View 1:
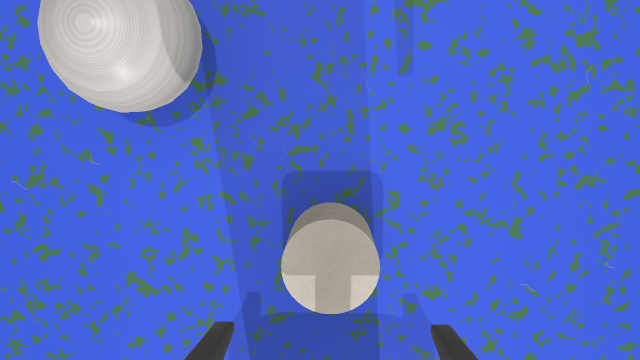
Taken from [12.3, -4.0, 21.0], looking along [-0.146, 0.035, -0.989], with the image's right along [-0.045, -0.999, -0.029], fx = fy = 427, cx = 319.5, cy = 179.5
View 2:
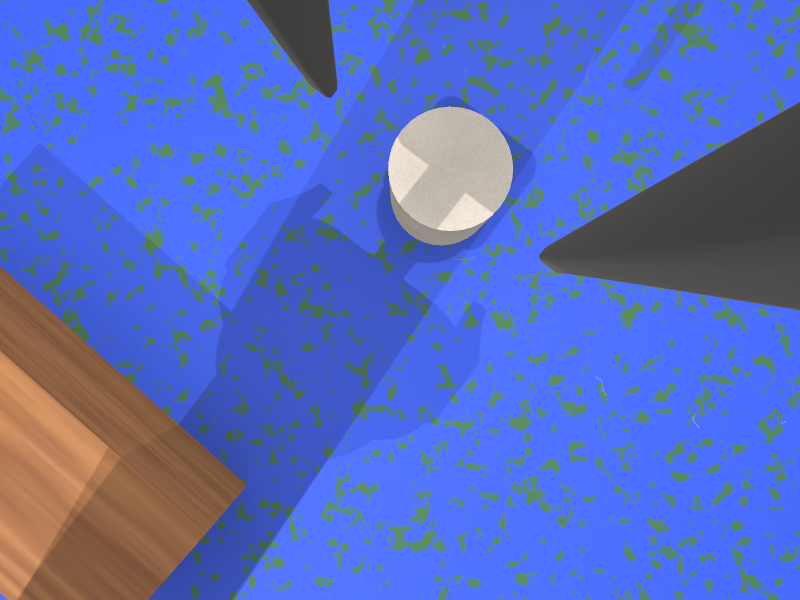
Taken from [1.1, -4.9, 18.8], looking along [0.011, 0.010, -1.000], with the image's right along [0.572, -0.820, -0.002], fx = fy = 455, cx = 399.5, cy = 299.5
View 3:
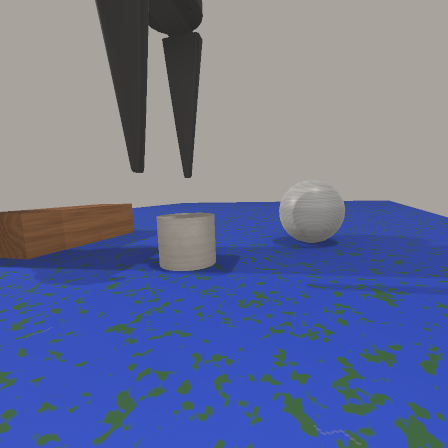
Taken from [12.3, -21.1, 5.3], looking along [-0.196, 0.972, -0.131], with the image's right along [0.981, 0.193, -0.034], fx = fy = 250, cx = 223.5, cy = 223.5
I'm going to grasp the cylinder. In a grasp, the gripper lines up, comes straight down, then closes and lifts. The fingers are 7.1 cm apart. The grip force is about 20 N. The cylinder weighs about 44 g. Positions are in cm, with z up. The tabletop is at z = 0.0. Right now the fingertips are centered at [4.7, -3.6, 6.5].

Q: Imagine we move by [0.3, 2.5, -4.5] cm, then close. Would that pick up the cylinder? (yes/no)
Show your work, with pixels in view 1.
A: Open fingertips: [203, 274] and [355, 276]
Their height above the table: 2.0 cm
Way in: a finger hits the cylinder at [359, 285].
Answer: no

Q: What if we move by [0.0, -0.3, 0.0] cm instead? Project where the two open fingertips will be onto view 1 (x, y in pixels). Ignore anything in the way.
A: [242, 326] and [439, 328]

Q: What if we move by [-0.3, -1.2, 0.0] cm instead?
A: [267, 332] and [463, 335]

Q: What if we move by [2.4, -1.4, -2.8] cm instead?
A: [277, 240] and [448, 241]

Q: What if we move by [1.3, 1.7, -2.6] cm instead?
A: [206, 267] and [375, 269]

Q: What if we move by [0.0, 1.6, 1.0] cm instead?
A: [181, 341] and [390, 344]
